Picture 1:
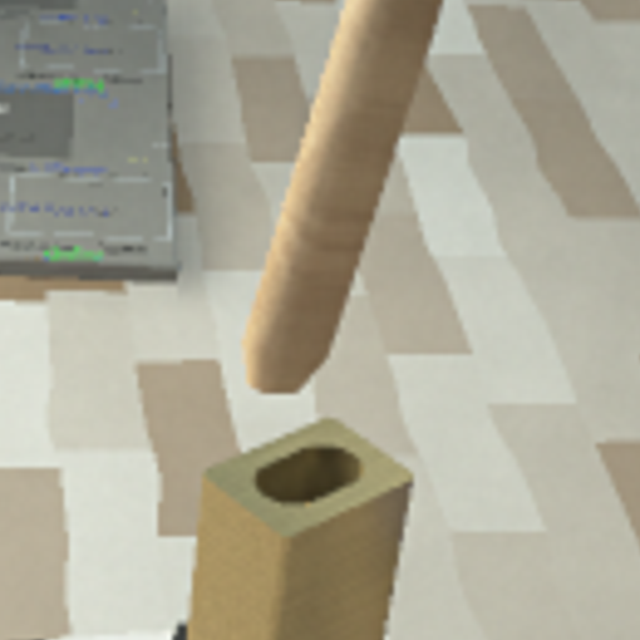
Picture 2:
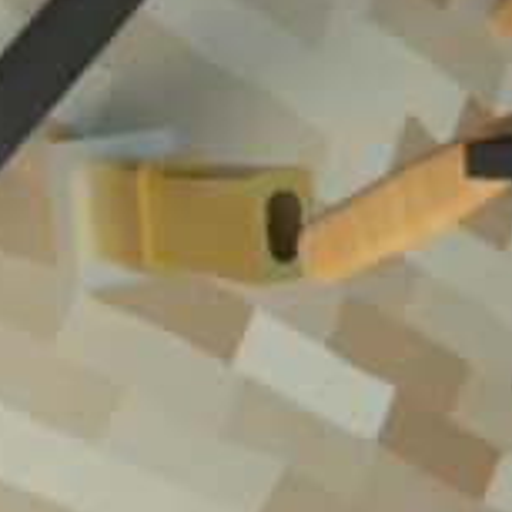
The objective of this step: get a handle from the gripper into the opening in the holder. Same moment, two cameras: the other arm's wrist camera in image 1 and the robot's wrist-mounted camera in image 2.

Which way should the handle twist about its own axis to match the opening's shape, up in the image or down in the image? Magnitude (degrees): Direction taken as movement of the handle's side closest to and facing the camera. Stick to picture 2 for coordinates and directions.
0°

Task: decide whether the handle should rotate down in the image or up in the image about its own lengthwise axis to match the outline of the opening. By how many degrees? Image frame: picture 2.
0°

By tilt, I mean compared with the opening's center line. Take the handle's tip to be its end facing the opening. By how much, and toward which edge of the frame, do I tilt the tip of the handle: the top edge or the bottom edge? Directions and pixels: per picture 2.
17° toward the top edge

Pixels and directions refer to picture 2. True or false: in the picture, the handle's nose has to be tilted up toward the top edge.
True

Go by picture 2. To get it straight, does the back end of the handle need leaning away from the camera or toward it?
Away from the camera

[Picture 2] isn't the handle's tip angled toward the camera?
no
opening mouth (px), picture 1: [309, 474]
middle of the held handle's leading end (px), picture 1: [273, 387]
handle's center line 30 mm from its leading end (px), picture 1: [371, 78]
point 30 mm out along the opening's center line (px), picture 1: [347, 203]
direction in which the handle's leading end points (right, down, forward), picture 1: [-0.27, 0.87, 0.41]
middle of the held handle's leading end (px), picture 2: [308, 256]
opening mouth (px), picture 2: [284, 226]
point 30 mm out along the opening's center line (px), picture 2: [399, 238]
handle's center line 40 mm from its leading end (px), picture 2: [449, 181]
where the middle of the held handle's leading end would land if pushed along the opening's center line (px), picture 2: [272, 251]
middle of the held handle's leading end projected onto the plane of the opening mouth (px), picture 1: [262, 473]

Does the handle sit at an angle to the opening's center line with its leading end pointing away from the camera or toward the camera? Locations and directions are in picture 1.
toward

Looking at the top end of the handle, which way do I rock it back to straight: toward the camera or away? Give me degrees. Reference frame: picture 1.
Toward the camera, 17°
